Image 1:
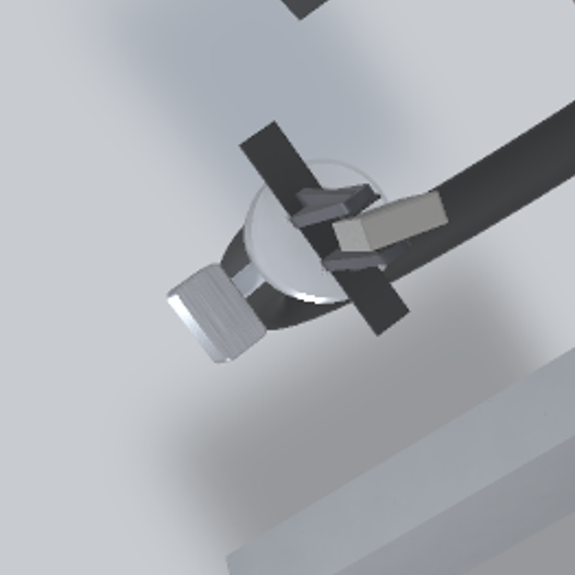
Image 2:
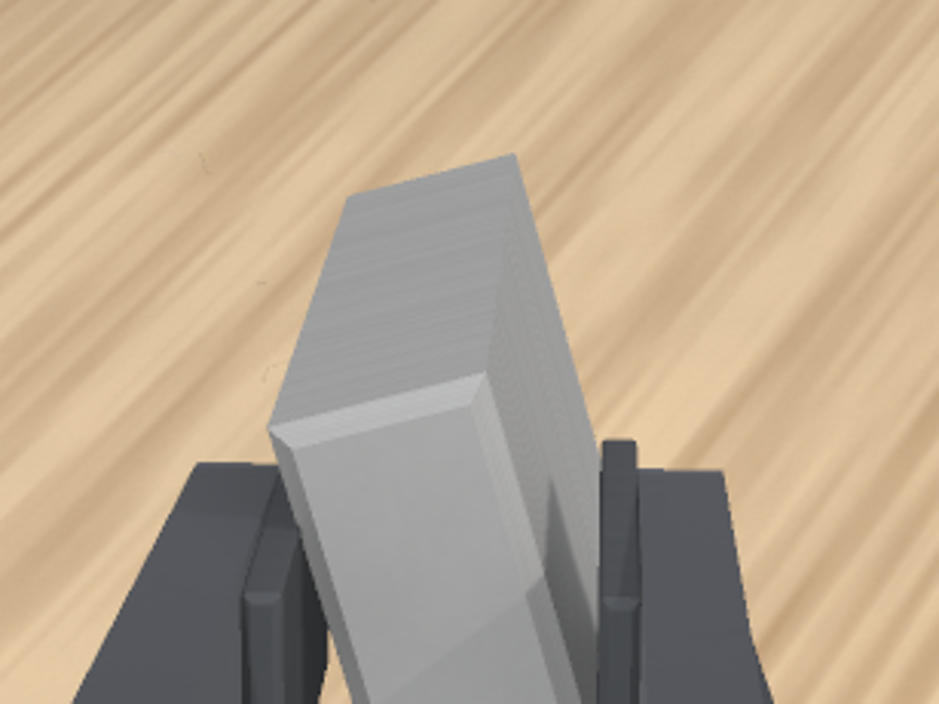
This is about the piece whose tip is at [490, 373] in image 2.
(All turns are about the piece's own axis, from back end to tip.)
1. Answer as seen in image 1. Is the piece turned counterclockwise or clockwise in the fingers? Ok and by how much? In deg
clockwise, 16°

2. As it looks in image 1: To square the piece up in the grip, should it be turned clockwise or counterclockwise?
counterclockwise

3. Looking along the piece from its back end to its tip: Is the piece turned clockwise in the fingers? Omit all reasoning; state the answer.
no
